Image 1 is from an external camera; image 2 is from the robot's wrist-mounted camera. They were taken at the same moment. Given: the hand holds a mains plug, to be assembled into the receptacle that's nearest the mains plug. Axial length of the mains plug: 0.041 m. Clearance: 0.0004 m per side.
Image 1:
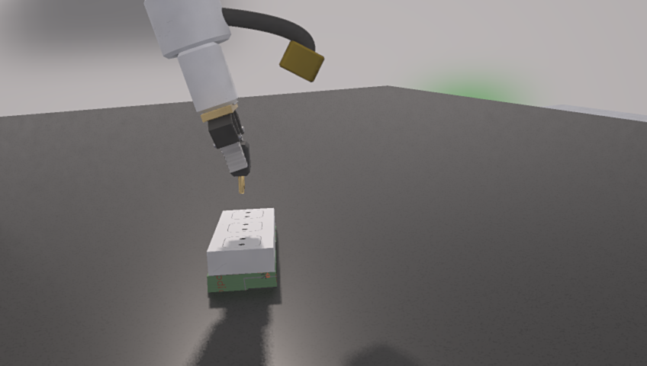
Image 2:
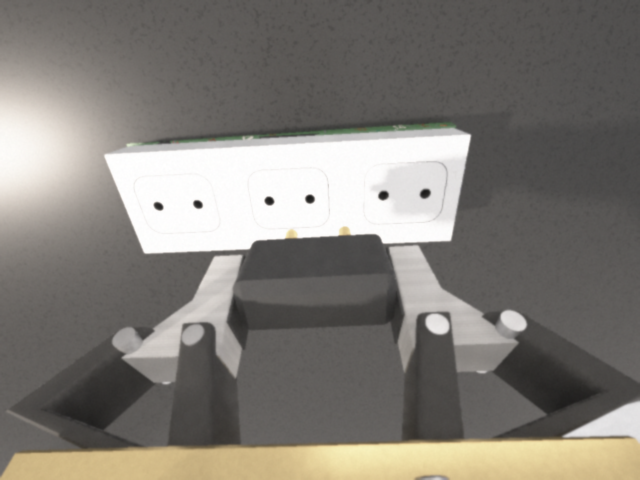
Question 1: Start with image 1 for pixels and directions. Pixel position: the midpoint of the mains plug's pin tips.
(242,191)
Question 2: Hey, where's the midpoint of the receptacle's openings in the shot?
(245,226)
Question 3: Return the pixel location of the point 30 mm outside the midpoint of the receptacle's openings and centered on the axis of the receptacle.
(243,192)
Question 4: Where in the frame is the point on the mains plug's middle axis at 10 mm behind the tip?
(241,179)
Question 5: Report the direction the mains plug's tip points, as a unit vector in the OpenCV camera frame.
[0.04, 0.99, 0.16]
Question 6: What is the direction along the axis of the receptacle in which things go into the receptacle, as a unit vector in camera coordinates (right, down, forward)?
[0.04, 0.99, 0.16]
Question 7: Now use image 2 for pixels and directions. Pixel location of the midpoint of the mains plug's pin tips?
(318,232)
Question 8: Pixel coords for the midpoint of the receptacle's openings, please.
(289,200)
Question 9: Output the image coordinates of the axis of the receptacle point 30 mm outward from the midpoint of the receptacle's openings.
(281,229)
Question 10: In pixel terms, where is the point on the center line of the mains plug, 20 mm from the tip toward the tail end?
(316,263)
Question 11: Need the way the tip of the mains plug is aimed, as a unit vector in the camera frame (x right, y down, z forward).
[0.01, -0.49, 0.87]
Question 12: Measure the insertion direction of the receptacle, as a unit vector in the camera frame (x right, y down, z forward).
[0.01, -0.49, 0.87]
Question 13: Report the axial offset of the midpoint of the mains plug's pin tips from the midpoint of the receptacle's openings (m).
0.034
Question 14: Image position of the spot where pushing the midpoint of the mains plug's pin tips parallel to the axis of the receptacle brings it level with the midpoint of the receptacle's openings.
(319,198)
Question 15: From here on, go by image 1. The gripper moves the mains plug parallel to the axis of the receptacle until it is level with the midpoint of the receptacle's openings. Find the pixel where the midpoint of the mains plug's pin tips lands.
(244,230)
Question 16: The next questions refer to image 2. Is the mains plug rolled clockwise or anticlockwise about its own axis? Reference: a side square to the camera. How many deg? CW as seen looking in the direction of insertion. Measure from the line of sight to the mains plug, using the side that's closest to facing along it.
6° anticlockwise
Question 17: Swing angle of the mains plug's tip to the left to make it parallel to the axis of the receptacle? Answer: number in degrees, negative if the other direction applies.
0
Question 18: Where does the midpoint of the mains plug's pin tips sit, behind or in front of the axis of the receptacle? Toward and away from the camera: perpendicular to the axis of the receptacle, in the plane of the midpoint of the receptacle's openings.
In front
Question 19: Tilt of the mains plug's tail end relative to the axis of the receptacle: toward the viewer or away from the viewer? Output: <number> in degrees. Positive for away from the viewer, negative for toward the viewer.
0
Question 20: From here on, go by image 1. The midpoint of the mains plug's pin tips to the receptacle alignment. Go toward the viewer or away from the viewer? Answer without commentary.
Away
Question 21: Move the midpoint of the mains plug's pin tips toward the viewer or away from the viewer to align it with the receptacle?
Away
